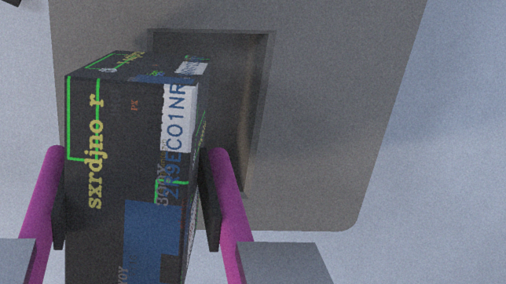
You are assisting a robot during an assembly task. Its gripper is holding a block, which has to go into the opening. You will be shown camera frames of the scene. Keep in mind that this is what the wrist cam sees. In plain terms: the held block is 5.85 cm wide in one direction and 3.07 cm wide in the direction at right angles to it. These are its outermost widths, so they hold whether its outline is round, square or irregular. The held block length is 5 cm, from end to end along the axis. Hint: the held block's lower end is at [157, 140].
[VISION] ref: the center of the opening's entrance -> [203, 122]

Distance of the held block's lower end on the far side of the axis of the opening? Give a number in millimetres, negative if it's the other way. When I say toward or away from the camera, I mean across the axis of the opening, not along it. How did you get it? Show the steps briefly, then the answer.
Leading end at [157, 140], opening at [203, 122]
Gap along the axis ≈ 13.4 mm
Pushed straight in, it lands at [157, 120]
Its miss has a component of 7.3 px to the near side
Scale that way ≈ 2.4 px/mm
Offset = 7.3 / 2.4 = 3.0 mm
Answer: -3.0
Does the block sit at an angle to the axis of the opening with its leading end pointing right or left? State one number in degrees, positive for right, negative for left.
9
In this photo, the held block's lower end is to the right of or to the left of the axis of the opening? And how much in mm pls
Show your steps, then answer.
Leading end at [157, 140], opening at [203, 122]
Gap along the axis ≈ 13.4 mm
Pushed straight in, it lands at [157, 120]
Its miss has a component of 45.9 px left
Scale that way ≈ 2.8 px/mm
Offset = 45.9 / 2.8 = 16.4 mm
Answer: left, 16.4 mm
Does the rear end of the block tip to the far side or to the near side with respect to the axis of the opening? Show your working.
Leading end at [157, 140]
30 mm back along its center line: [139, 171]
If it were straight, that would be at [160, 197]
The difference has a component of 24.2 px to the near side
At about 2.82 px/mm, that's 24.2 / 2.82 = 8.6 mm
Its rear end leans asin(8.6 / 30) = 17° that way, so its leading end points to the far side
Answer: near side
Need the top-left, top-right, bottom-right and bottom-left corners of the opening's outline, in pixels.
[153, 34], [269, 36], [244, 194], [148, 193]
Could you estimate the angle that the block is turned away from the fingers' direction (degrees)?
16°
